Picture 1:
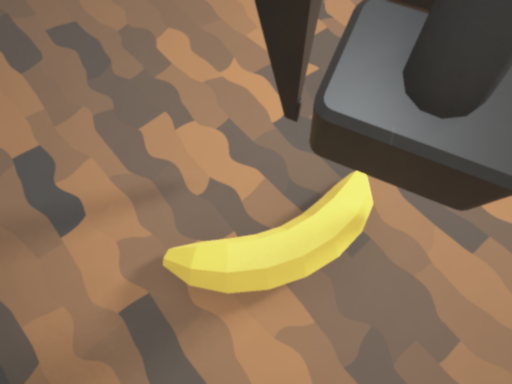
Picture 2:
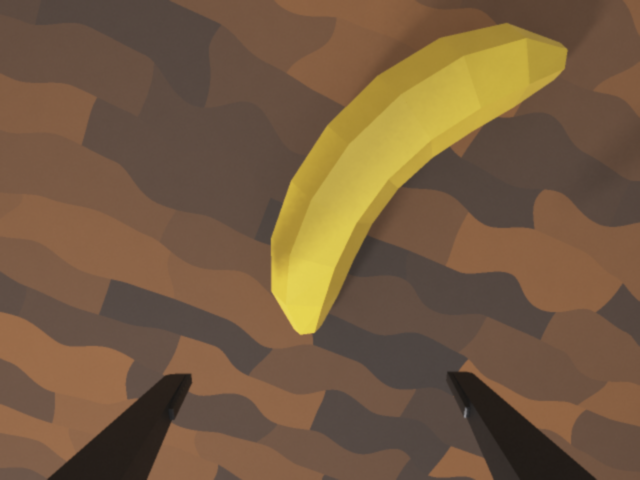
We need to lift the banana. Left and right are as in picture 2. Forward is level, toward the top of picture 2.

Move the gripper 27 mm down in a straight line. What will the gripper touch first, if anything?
Nothing
